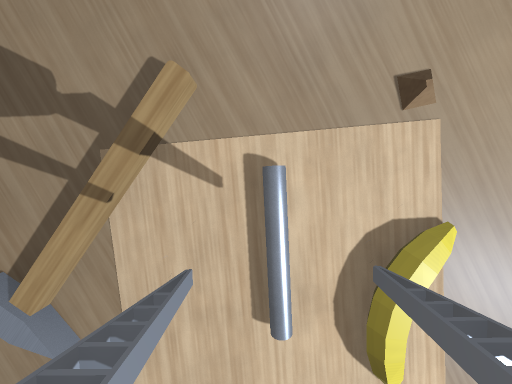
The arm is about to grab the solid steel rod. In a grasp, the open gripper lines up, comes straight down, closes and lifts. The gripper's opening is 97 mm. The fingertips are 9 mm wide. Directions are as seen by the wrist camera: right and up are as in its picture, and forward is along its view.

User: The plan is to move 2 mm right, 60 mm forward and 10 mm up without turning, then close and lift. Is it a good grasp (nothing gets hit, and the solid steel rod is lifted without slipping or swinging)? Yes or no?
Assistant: No
